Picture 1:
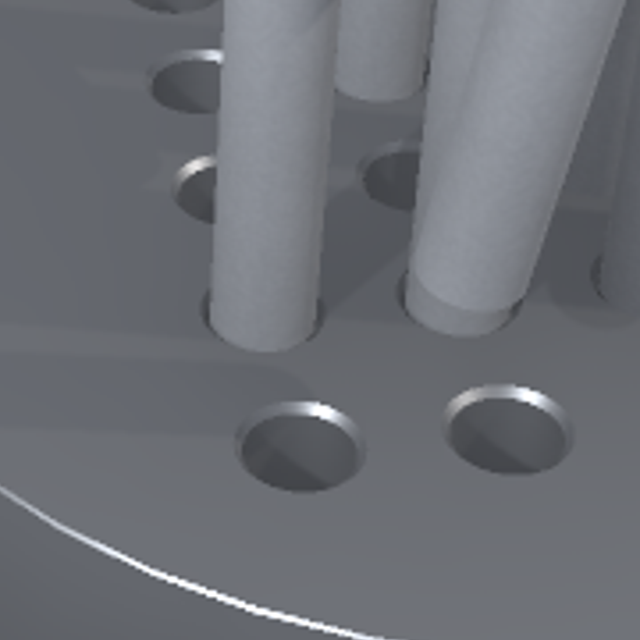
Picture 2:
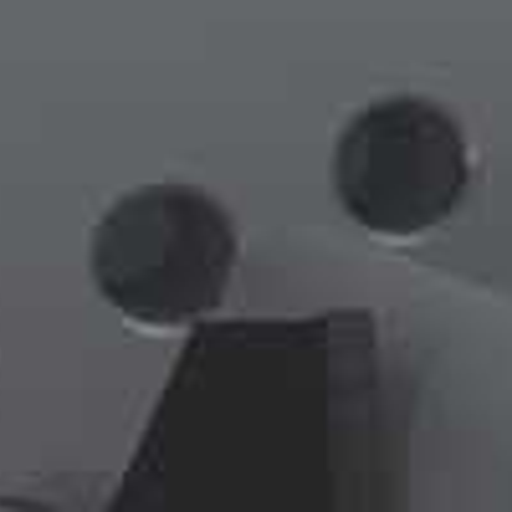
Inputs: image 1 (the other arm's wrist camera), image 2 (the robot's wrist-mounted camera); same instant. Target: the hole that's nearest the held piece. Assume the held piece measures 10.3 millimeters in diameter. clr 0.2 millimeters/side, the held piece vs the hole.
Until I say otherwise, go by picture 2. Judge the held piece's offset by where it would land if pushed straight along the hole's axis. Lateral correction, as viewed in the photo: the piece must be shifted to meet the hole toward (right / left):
Left
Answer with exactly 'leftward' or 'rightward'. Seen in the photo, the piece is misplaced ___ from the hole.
rightward
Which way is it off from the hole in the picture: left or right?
Right
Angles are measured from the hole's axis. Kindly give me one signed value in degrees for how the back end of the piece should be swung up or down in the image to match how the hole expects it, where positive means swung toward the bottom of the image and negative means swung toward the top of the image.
+2.2°
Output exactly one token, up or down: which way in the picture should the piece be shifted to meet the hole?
up
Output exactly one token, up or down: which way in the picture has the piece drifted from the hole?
down
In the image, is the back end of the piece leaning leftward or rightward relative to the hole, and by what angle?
Leftward, 7.8°
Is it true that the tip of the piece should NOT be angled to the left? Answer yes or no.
no
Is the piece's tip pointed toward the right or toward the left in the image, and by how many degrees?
Toward the right, 7.8°
